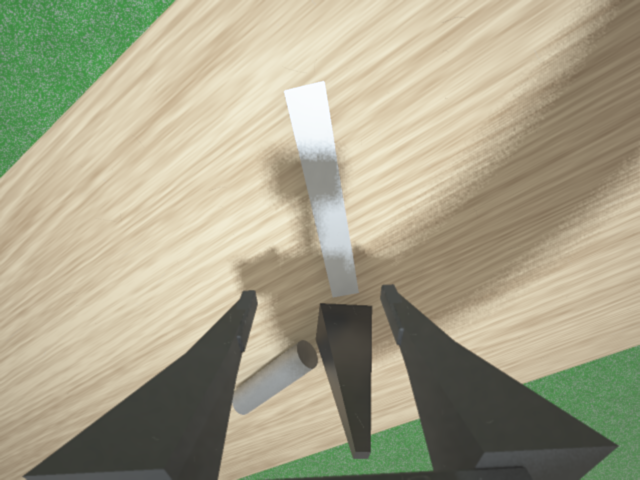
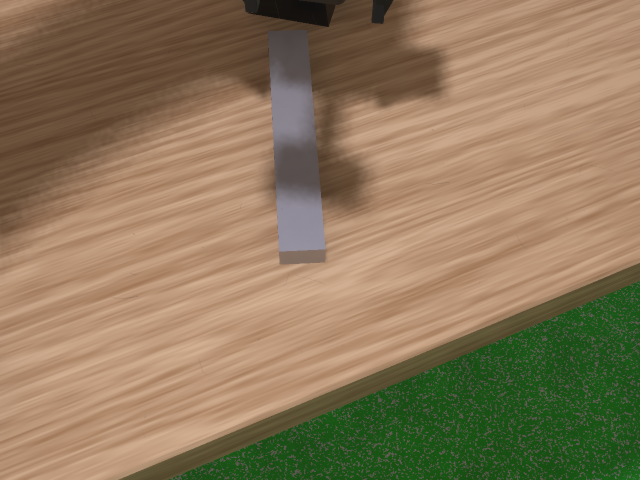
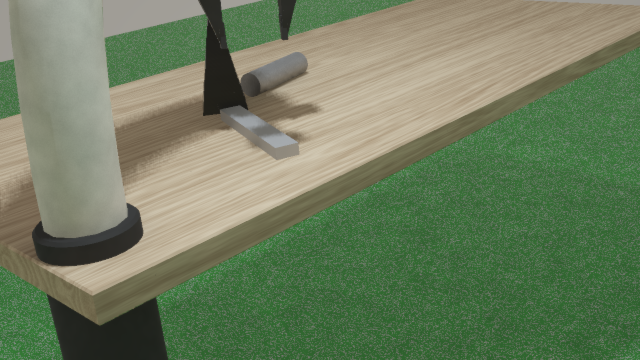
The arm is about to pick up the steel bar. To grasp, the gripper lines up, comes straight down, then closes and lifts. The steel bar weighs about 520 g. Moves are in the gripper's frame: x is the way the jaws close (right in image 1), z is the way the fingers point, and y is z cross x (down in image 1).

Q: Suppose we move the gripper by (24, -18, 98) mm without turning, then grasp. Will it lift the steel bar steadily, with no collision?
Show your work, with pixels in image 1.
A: Open fingertips: (305, 199) and (380, 196)
Their height above the table: 7 mm
Way in: clear.
The fingers overlap it by 6 mm from their tips.
Width at the pads: 26 mm
Once gripped, the pads press on it head-on.
Weight: about 520 g
Center of mass: (328, 209), 11 mm horizontally from the middle of where it's gripped
The pads can hold that.
Answer: Yes

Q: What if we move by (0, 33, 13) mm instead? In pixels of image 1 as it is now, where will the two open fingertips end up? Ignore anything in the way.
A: (269, 323) and (370, 318)

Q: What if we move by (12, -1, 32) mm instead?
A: (286, 259) and (387, 255)
